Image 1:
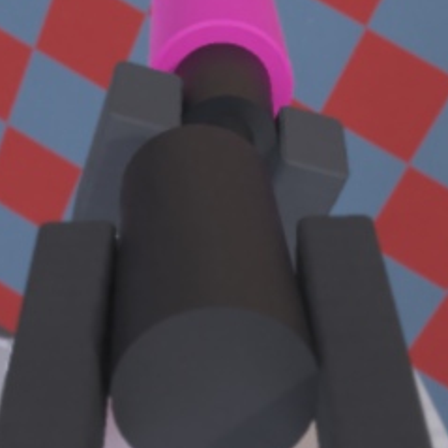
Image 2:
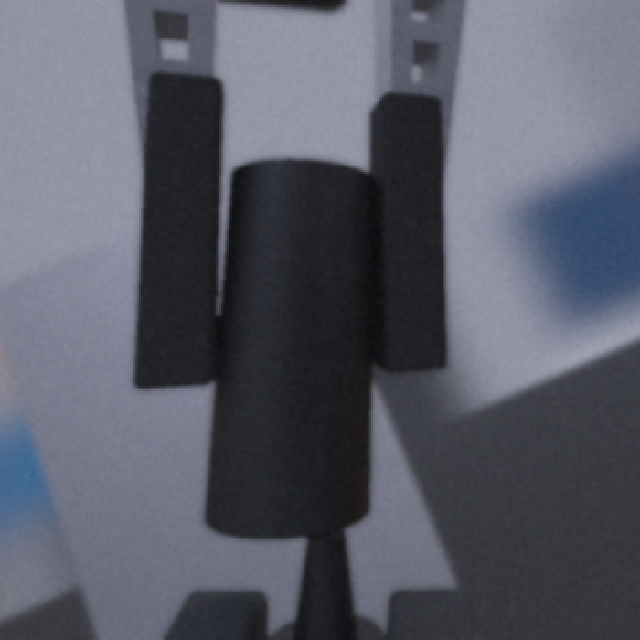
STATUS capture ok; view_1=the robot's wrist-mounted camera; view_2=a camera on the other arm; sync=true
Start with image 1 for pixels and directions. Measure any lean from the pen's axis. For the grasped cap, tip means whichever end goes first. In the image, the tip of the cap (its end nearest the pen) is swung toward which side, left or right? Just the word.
left
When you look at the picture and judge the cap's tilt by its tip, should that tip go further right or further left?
The tip should go further right.
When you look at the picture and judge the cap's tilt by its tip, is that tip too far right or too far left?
The tip is too far left.
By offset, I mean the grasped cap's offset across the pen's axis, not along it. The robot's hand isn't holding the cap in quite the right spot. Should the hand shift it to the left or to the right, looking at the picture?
It should shift it to the right.
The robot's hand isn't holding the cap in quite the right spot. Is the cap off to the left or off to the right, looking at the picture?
It's off to the left.
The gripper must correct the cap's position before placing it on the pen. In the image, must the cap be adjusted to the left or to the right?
To the right
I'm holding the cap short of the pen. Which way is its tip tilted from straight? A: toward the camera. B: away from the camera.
B
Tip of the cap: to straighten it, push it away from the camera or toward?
Toward
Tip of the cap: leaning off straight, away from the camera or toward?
Away
